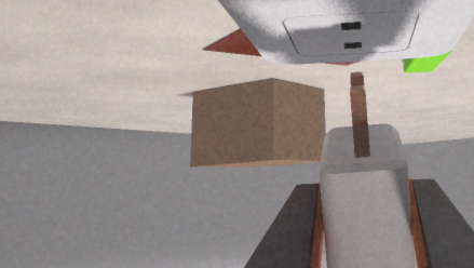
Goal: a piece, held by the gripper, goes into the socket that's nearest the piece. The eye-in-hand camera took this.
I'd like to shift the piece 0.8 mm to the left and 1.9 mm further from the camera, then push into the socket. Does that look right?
Not yet. Tilt the piece's tail end 21° nearer to the camera, pivoting on its tip. Then make that move, and slide it straight in.
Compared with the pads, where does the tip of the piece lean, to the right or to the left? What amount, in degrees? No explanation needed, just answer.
2° left
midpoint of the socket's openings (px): [352, 36]
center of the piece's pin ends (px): [357, 80]
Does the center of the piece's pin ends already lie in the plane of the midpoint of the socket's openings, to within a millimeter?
no
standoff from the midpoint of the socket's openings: 13.2 mm
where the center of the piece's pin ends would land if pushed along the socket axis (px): [354, 34]
